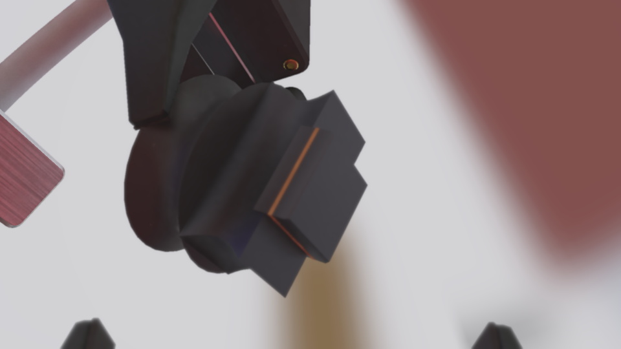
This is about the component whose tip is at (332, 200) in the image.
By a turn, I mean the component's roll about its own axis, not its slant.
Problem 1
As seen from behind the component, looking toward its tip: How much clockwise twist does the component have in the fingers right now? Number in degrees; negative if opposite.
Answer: 4

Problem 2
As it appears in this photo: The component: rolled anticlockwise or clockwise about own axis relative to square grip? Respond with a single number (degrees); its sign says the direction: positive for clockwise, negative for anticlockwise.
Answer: -4
